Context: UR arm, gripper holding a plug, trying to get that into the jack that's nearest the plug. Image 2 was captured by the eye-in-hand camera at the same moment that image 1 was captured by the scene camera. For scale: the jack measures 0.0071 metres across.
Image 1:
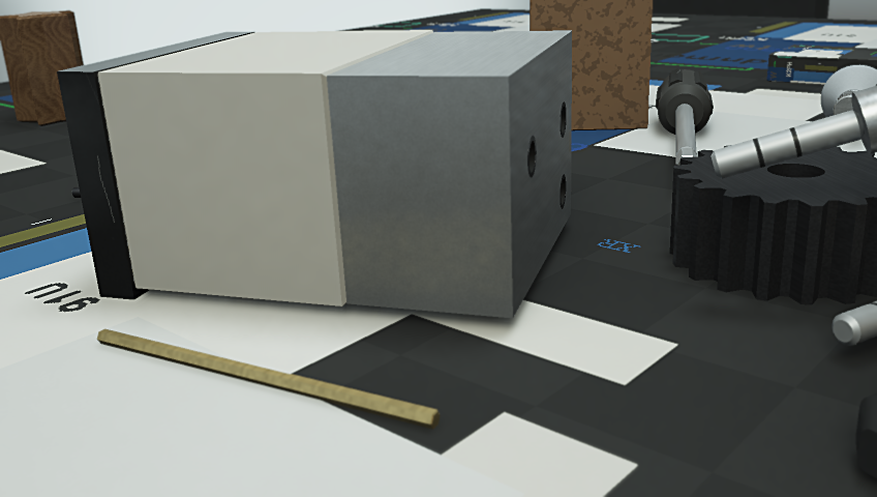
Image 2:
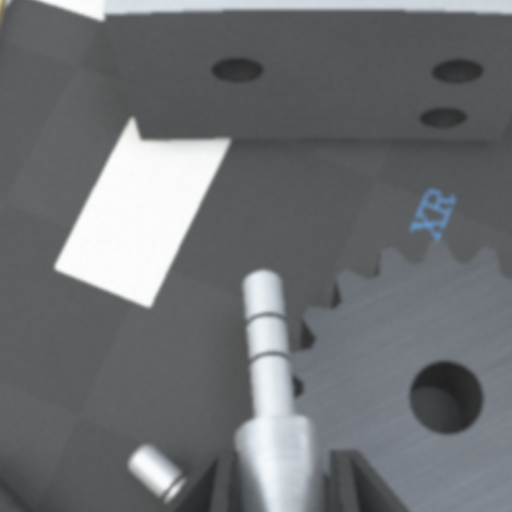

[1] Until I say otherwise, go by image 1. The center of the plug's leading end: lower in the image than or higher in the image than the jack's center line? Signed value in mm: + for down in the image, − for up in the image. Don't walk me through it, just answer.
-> 0.7

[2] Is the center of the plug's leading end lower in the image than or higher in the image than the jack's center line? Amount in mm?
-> 0.7 mm lower

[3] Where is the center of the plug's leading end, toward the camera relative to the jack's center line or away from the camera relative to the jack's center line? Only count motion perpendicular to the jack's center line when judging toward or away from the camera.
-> Away

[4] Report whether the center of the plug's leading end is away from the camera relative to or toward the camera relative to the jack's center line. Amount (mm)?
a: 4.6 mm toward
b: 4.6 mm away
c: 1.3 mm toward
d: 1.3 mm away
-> b

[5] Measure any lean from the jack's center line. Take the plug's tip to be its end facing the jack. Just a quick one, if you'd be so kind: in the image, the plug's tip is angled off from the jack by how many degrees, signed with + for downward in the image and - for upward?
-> +18.7°

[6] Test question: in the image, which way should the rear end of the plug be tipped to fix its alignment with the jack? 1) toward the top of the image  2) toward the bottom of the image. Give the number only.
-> 2

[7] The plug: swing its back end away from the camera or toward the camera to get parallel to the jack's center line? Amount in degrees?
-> 0.1° away

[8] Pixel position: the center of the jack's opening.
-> [532, 156]

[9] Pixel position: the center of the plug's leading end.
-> [713, 165]

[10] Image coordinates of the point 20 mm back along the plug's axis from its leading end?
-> [810, 138]

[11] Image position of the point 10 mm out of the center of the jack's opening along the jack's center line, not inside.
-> [576, 158]

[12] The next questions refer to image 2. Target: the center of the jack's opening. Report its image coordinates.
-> [237, 70]

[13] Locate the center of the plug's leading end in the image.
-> [262, 278]

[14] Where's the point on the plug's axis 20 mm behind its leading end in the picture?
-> [271, 379]

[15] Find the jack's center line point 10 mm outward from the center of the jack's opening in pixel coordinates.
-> [237, 119]

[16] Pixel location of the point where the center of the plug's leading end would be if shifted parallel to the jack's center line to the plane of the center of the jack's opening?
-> [261, 74]

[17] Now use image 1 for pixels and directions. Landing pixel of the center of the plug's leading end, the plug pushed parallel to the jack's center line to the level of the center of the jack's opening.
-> [535, 159]

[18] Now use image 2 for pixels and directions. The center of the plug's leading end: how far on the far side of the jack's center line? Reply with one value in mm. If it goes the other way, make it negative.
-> 1.7

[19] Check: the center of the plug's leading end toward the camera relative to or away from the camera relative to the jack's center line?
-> Away
